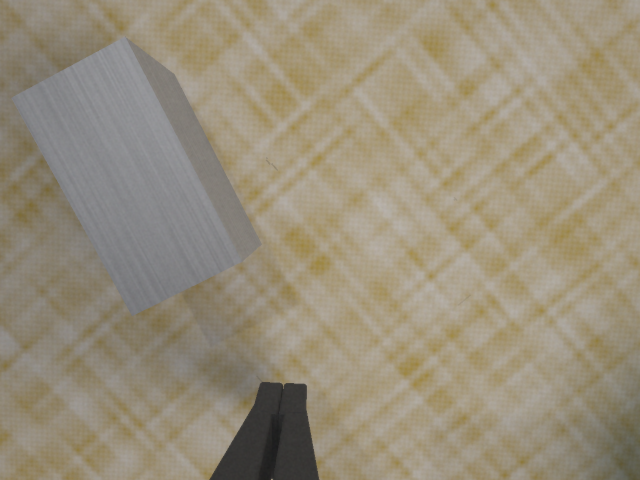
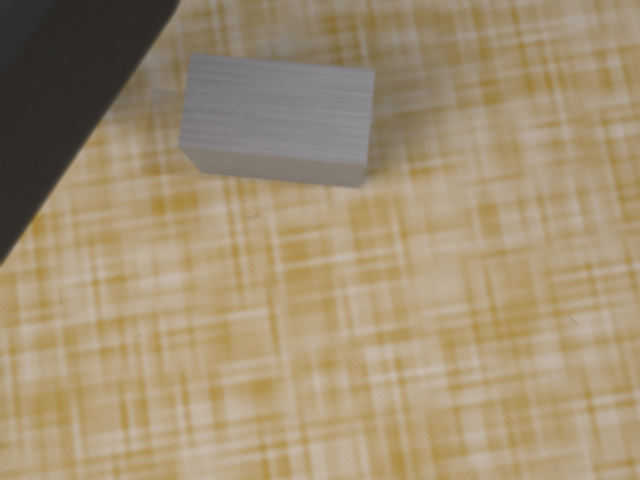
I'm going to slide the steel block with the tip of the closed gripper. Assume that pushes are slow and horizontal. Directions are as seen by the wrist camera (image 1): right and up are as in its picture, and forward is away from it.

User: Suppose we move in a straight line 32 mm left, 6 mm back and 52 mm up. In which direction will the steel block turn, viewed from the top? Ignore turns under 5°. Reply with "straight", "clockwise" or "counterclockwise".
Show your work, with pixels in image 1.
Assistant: The push goes from [282, 413] to [169, 242].
In image 1, it goes mostly up.
The center of mass is at [155, 182]. Projected to the push's height, it's at [160, 182].
The push's line passes left of the center of mass.
Pushing up, left of the center of mass, turns it clockwise.
Answer: clockwise
